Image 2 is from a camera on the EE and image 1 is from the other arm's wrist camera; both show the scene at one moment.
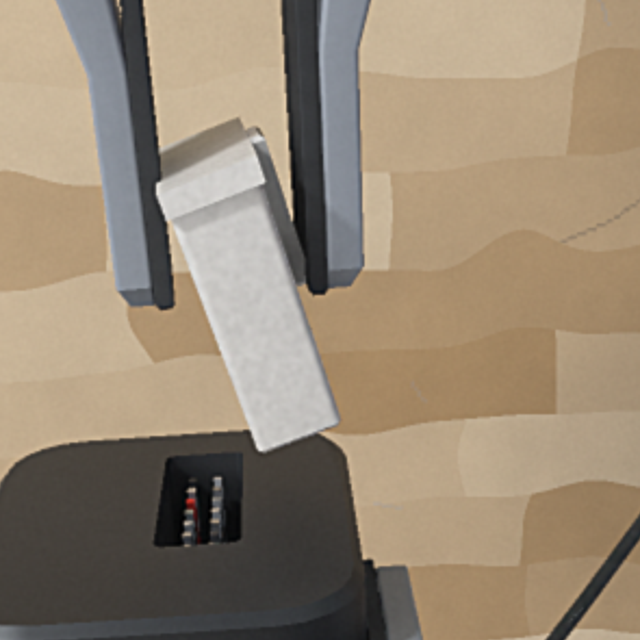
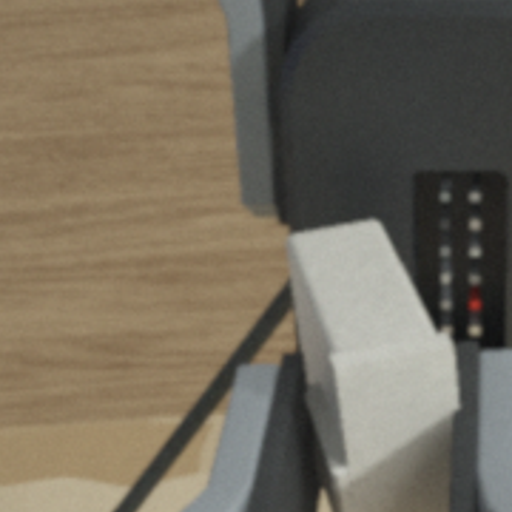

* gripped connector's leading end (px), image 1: [289, 401]
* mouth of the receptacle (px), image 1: [201, 496]
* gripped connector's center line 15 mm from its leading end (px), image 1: [232, 240]
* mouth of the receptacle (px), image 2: [460, 286]
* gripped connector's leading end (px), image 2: [347, 341]
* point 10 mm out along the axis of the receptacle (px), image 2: [458, 345]
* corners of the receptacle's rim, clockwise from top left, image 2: [411, 170], [508, 171], [505, 393], [415, 393]
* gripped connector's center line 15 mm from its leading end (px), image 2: [387, 438]
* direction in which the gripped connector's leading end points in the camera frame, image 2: [-0.26, -0.55, 0.79]
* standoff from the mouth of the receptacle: 8 mm
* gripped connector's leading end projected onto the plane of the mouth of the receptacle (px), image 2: [354, 292]
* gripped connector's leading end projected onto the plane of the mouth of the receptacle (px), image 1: [295, 487]
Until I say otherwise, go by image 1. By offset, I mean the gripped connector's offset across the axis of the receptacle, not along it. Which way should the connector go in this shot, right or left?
It should go left.
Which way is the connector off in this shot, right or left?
It's off to the right.
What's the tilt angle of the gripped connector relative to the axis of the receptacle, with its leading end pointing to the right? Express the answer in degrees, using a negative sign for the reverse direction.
15
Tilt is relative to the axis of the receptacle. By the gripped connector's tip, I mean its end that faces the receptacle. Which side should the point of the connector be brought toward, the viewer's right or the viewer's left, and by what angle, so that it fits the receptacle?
The viewer's left, 15°
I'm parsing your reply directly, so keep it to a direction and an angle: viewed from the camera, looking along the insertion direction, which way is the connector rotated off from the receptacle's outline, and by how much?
counterclockwise 4°
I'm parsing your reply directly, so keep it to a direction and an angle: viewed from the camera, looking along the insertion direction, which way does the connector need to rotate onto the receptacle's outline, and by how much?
clockwise 4°
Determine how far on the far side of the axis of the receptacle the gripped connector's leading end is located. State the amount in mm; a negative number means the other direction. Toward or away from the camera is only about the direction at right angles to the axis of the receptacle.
0
